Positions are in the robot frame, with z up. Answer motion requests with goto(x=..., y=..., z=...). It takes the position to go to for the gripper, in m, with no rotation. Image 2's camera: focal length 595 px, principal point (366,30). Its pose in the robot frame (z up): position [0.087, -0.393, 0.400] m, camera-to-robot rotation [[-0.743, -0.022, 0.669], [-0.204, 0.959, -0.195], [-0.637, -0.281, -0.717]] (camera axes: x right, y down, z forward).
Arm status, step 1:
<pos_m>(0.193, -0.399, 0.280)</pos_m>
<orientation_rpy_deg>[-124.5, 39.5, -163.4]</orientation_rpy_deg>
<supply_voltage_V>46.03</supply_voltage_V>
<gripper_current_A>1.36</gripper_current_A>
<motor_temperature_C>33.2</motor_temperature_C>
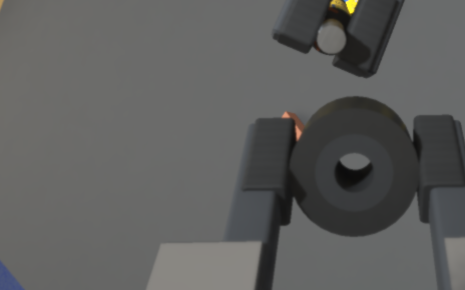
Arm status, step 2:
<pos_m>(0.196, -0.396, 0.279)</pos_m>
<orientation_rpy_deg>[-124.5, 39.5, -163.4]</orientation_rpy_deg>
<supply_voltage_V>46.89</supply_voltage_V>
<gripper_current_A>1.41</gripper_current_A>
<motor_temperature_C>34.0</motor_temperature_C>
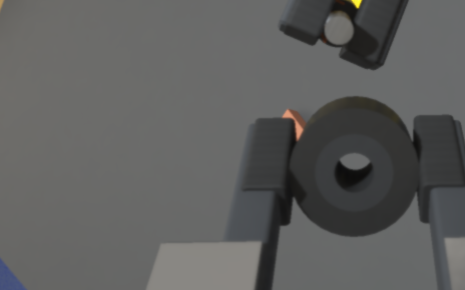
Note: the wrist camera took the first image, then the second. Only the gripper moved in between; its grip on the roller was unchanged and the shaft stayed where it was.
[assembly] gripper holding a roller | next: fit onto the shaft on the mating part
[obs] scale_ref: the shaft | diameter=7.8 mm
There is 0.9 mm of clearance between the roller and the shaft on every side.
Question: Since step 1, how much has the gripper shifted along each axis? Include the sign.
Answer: (0.003, 0.003, -0.001)

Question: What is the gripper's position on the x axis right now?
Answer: 0.196 m
